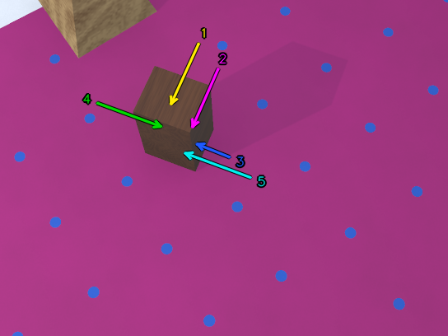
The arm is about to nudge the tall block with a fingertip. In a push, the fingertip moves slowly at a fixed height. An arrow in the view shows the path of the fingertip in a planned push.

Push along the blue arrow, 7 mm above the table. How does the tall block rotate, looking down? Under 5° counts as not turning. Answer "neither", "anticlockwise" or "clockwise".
neither
